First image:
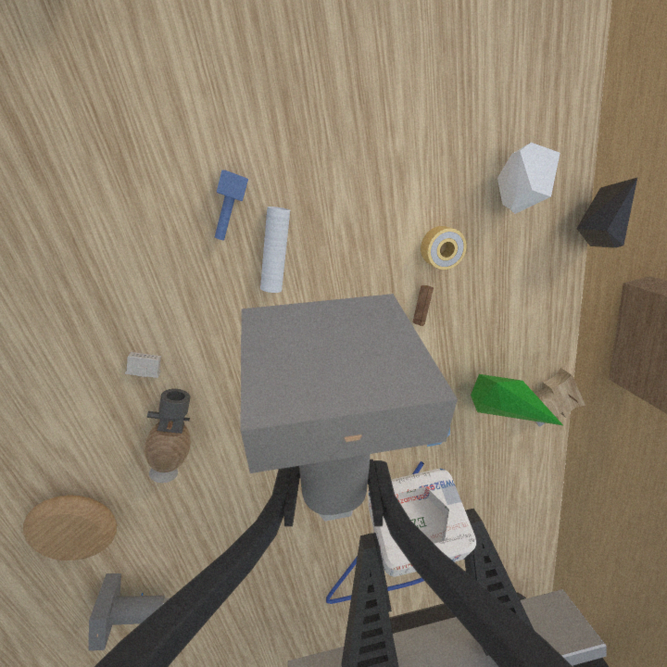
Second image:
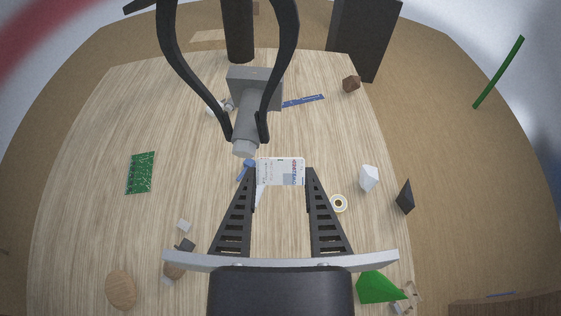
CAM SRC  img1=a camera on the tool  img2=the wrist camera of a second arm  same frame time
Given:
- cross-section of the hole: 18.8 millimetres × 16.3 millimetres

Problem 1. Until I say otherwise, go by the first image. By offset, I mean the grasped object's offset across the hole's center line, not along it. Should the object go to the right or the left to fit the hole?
It should go to the right.
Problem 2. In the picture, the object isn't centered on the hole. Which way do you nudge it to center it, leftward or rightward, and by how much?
Rightward, 27 mm
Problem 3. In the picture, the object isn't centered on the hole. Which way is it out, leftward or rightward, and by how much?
Leftward, 27 mm
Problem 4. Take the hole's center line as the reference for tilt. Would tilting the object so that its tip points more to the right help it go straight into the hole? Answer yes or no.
yes
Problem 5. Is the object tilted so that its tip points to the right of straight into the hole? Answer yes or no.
no
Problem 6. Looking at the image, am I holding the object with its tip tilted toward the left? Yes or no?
Yes
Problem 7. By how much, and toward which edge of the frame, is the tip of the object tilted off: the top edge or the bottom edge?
15° toward the bottom edge
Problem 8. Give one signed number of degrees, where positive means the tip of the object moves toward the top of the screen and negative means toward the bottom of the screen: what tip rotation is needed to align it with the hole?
15
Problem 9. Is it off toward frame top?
Yes
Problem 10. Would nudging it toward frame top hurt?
Yes
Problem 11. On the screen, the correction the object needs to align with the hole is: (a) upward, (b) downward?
(b) downward
